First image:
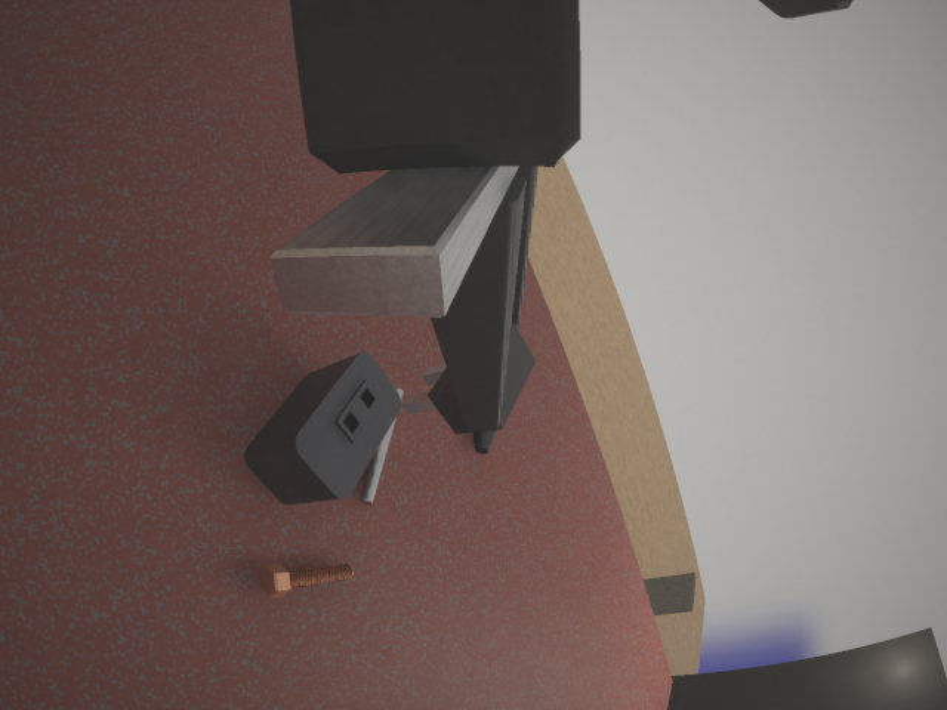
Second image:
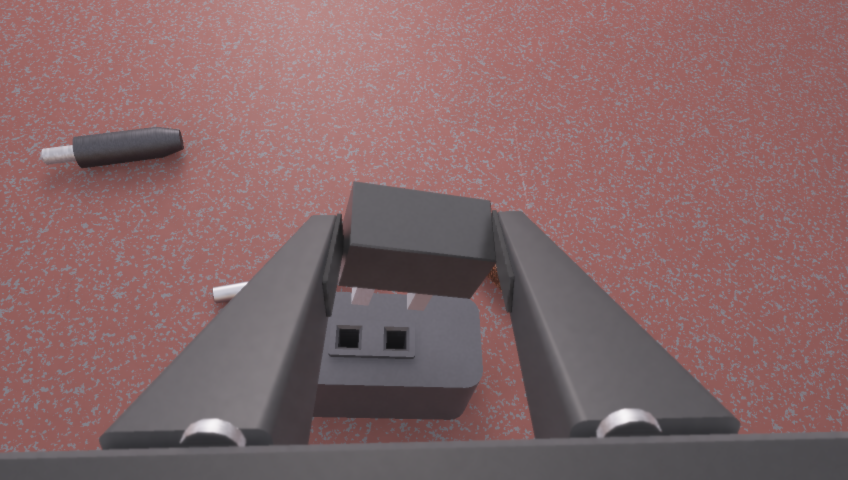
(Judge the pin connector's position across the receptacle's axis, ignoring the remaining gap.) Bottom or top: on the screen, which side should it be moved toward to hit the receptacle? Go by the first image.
bottom
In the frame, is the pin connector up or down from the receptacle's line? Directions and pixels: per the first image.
It's up from the line in the frame.
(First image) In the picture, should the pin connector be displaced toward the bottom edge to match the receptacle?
Yes
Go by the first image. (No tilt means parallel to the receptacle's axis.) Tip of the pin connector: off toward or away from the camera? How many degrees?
Away, 8°
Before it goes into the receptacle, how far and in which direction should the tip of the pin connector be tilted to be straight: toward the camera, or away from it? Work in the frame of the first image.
8° toward the camera
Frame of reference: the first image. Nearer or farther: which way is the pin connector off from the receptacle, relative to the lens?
Nearer
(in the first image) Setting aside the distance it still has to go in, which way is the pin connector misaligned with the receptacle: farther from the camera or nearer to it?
Nearer
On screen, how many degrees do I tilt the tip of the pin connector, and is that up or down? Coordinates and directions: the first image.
4°, down
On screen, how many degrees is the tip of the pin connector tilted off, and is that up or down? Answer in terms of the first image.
4°, up
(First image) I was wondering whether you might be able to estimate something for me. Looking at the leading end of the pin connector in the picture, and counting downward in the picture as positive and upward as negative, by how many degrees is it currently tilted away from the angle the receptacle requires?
-4°
